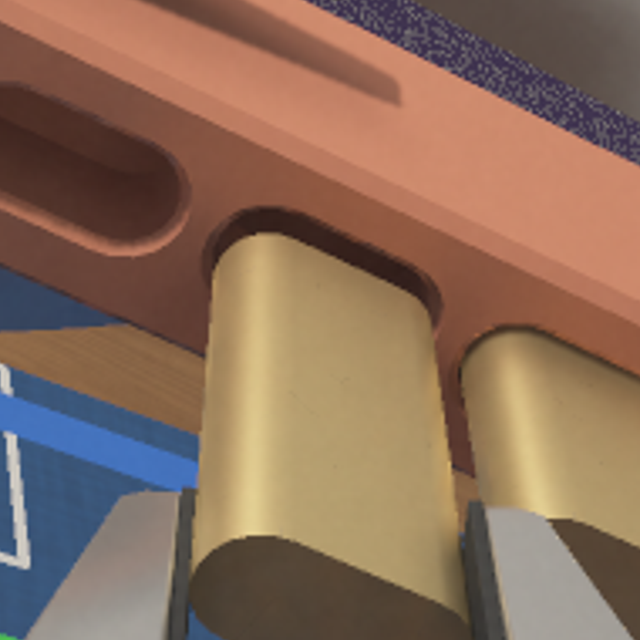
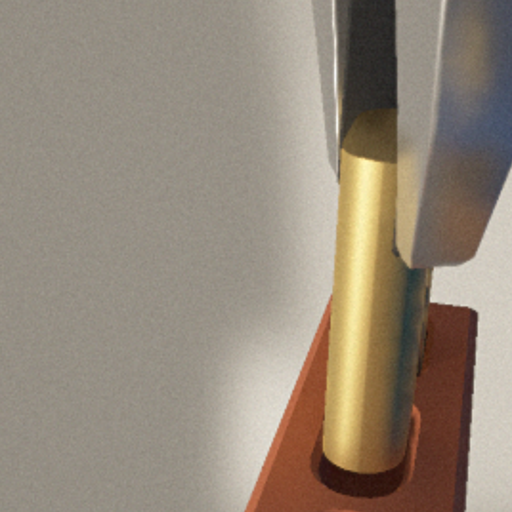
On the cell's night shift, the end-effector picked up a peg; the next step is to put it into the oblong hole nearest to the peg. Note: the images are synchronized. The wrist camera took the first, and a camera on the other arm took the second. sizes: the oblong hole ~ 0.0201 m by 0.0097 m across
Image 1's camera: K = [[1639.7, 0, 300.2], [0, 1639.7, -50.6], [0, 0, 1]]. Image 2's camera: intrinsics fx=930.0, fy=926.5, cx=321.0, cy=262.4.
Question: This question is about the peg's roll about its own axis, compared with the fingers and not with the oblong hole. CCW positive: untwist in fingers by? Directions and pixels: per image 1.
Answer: +25°
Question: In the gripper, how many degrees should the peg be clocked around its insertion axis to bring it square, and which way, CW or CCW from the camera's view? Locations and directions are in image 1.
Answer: 25° CCW
